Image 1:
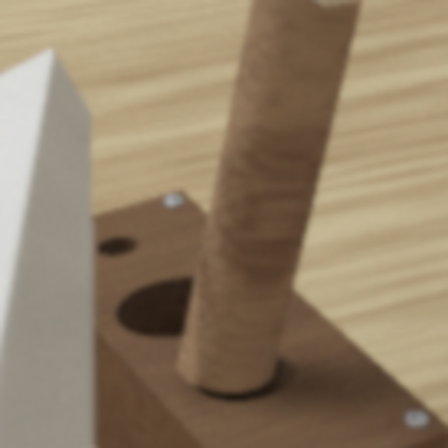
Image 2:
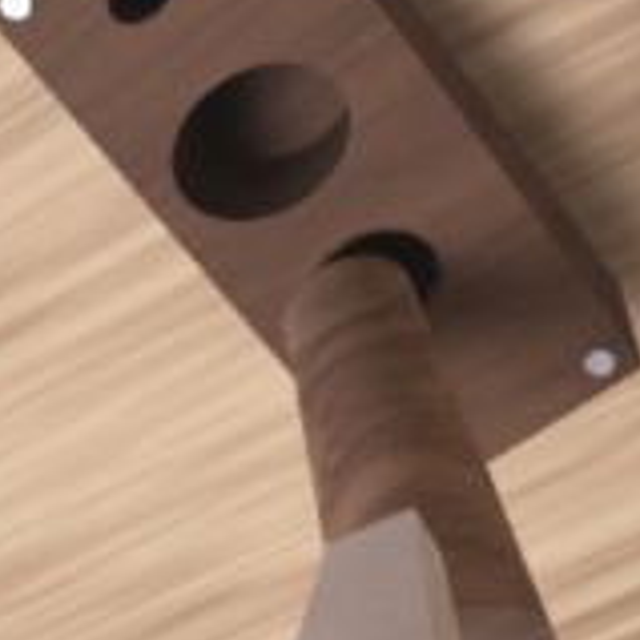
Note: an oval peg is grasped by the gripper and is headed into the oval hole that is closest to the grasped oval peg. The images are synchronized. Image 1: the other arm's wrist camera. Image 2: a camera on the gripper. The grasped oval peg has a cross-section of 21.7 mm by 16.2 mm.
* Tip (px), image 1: (226, 368)
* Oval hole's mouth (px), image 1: (245, 373)
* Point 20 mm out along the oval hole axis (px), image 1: (249, 297)
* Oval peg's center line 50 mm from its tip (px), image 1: (270, 165)
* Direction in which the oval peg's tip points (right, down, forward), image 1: [-0.17, 0.82, 0.54]
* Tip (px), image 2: (348, 308)
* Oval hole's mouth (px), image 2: (375, 286)
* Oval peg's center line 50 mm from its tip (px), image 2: (389, 449)
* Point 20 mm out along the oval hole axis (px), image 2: (371, 338)
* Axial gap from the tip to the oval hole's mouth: 2.9 mm
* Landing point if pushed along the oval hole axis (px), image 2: (349, 300)
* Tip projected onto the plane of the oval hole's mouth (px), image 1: (225, 379)
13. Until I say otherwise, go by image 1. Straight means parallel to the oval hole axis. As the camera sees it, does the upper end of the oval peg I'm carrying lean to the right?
Yes
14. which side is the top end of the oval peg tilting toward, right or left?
right
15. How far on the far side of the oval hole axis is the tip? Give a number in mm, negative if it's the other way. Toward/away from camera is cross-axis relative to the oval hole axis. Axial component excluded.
-2.3
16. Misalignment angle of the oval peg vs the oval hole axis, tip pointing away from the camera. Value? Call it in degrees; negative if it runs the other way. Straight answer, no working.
-2
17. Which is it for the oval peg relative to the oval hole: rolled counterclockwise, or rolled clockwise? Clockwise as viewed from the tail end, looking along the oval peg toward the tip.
Clockwise
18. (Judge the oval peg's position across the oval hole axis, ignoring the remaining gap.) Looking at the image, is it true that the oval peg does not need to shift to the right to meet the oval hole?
No
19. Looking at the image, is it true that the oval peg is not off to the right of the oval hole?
Yes
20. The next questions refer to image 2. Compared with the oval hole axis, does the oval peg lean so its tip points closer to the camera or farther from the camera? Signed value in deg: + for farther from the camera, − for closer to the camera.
3
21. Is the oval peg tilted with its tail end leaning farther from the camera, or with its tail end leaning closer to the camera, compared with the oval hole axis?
Closer
